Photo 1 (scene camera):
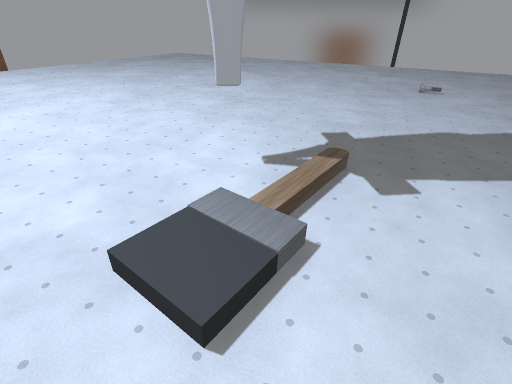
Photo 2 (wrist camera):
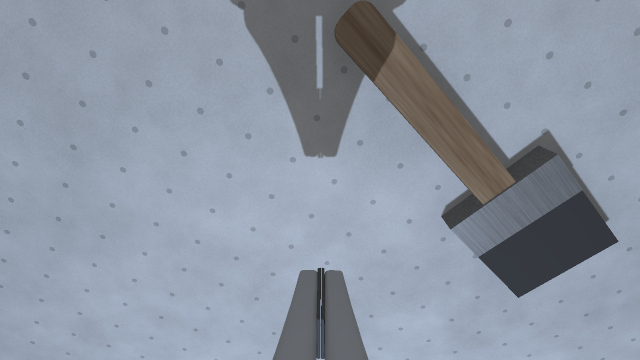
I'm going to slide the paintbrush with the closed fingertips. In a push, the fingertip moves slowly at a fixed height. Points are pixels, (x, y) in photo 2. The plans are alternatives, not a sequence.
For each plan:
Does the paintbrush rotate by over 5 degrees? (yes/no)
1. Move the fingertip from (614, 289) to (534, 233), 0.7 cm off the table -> no
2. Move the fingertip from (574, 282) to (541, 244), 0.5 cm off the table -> no
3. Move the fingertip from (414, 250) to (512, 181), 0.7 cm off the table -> no
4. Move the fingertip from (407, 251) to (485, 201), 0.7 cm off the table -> no
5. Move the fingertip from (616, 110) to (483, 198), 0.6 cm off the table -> no
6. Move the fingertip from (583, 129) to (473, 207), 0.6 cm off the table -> no
